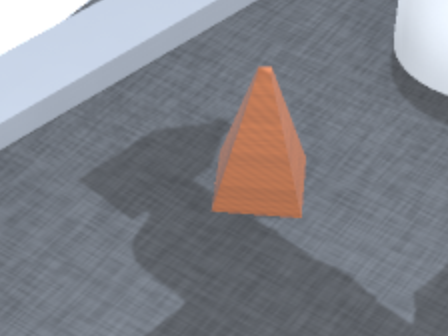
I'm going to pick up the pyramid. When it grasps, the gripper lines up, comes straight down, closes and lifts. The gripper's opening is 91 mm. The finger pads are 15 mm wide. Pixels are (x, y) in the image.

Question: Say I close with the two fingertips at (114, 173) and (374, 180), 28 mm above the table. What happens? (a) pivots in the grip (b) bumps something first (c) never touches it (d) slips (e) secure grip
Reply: c
